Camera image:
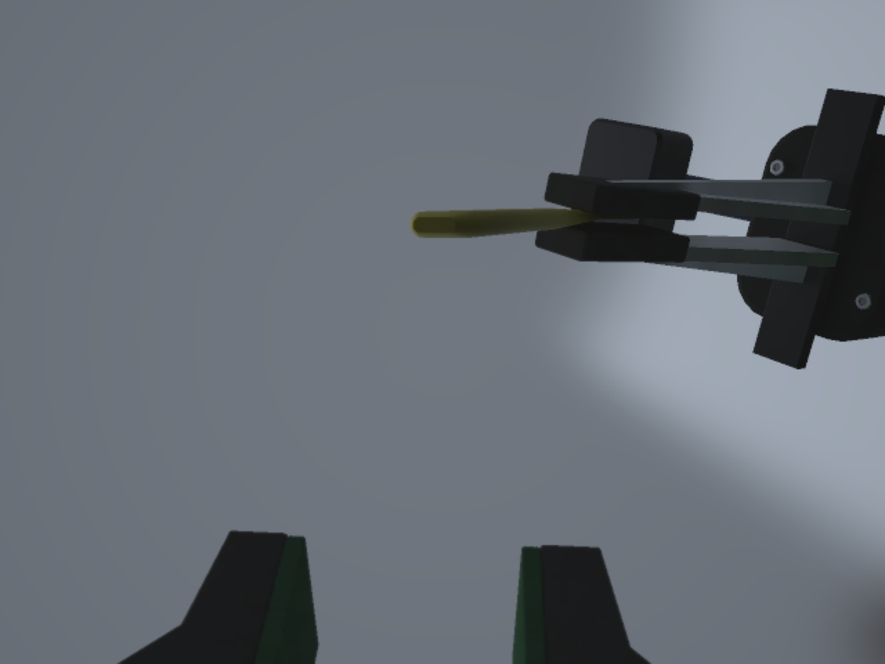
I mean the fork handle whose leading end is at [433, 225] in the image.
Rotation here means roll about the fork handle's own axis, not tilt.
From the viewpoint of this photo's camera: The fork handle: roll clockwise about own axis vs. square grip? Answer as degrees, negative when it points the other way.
-13

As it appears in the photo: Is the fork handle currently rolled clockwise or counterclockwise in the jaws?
counterclockwise

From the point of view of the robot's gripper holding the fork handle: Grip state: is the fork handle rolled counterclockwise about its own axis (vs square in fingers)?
no
